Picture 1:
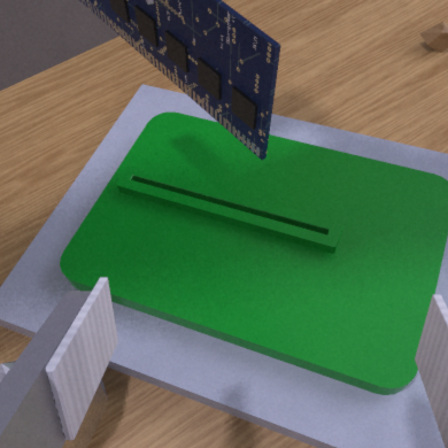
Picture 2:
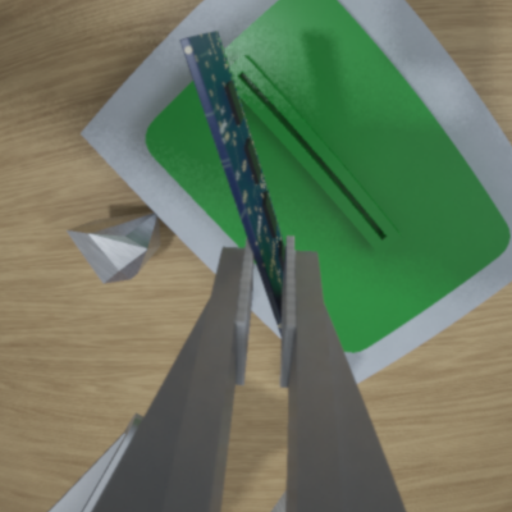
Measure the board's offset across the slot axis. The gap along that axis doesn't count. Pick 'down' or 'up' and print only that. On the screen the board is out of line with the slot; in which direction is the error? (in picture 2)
up
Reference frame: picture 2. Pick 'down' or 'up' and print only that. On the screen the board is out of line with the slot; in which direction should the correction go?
down
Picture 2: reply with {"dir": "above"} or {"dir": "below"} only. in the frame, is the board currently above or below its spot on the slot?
{"dir": "above"}
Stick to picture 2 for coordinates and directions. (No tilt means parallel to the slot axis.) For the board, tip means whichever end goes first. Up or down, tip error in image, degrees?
Up 5°
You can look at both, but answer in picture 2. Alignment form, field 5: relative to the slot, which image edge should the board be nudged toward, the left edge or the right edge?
Right edge
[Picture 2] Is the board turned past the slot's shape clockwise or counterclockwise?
clockwise
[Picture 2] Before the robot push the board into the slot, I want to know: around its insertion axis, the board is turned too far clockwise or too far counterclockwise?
Too far clockwise
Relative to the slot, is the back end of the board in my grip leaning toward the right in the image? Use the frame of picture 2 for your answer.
Yes
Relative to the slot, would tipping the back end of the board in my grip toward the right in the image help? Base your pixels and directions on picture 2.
No
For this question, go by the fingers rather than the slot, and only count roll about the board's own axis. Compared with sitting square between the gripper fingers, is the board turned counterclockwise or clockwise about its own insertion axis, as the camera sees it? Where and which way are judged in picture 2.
Counterclockwise
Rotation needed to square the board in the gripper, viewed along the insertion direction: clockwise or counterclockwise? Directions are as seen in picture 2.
Clockwise
